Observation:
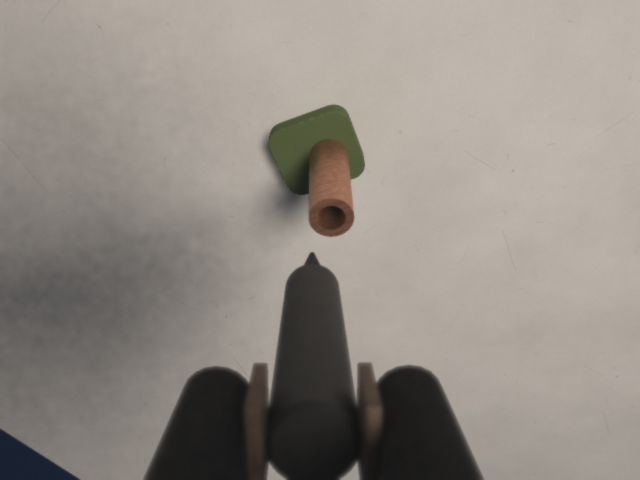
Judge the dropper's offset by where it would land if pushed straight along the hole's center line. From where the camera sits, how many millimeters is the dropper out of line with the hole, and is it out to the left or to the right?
7.3 mm, to the left
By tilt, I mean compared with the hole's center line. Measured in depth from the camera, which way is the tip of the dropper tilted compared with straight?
Away from the camera
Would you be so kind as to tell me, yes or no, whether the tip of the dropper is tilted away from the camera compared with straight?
Yes
